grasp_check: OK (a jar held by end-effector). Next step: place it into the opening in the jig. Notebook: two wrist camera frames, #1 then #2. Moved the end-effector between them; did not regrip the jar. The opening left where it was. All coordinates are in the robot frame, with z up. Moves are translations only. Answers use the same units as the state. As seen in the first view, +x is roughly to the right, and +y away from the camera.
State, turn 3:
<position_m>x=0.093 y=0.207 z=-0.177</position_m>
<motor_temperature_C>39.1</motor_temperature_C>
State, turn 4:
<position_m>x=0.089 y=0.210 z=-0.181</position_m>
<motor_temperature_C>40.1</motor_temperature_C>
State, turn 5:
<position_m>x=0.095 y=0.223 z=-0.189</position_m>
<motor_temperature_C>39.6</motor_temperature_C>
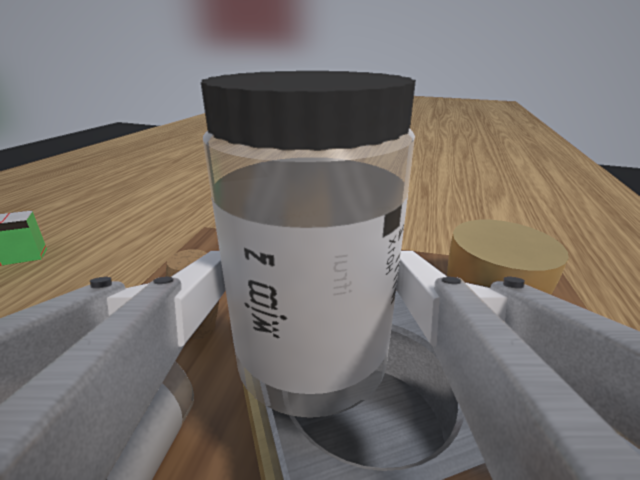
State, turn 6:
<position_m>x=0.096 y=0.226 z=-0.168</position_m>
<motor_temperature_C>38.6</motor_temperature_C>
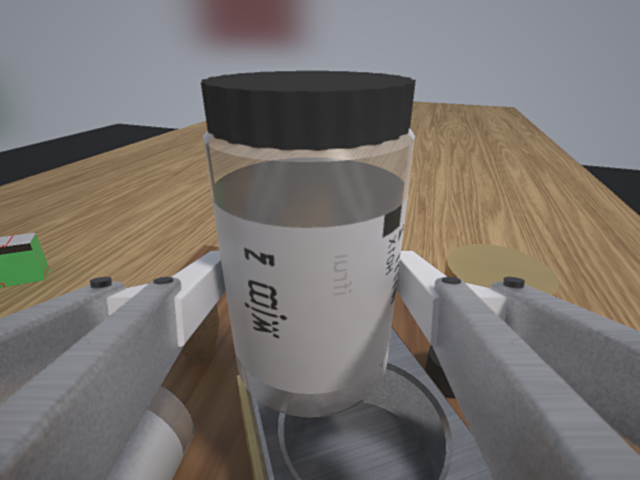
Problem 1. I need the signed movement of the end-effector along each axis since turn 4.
x=0.007 y=0.016 z=0.013
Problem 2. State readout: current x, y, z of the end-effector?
x=0.096 y=0.226 z=-0.168
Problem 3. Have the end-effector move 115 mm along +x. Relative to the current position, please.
x=0.115 y=0.000 z=0.000
